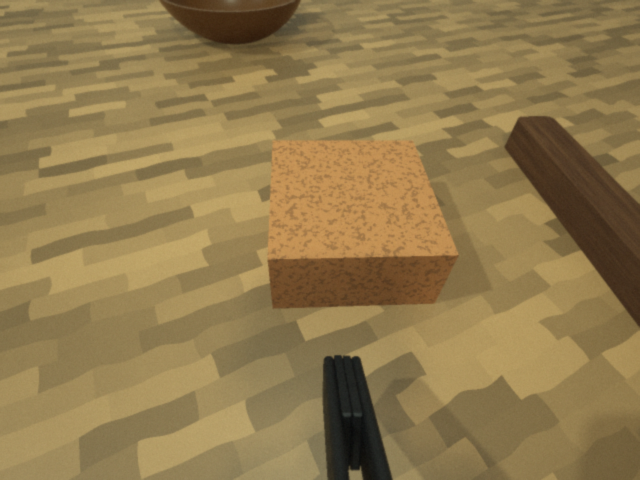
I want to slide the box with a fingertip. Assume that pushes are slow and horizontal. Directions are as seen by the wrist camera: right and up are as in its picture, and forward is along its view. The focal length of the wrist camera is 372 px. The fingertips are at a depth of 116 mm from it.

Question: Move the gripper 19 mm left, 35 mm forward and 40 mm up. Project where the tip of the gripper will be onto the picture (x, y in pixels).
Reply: (289, 247)

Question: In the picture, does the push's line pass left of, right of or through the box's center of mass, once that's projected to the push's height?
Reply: Left of it

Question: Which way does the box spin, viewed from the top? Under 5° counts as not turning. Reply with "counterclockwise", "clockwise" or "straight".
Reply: clockwise

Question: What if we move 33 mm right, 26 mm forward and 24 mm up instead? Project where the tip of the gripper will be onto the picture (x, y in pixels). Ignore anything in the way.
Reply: (422, 290)
